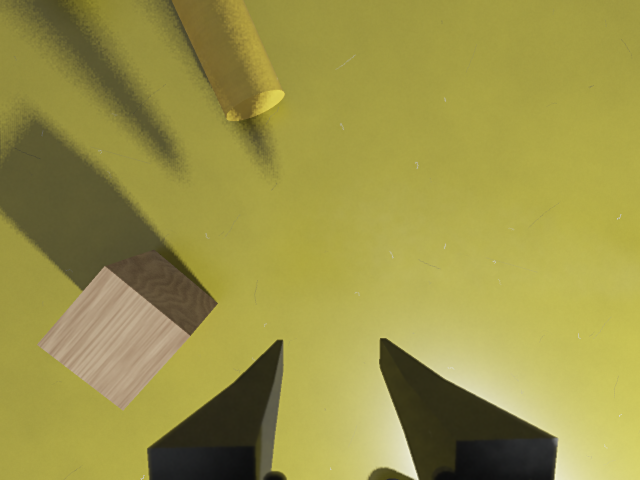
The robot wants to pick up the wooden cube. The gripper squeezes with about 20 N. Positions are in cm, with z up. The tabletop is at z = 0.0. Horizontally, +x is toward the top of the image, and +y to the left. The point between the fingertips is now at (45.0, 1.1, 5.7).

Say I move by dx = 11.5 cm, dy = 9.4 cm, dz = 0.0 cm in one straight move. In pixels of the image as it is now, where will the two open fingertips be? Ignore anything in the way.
(40, 79) and (150, 80)

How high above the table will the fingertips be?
5.7 cm

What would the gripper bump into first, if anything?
Nothing

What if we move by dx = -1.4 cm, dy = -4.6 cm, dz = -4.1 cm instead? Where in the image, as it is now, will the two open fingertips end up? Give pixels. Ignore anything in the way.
(369, 342) and (443, 341)

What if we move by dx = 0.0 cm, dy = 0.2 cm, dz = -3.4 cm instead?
(284, 324) and (362, 323)
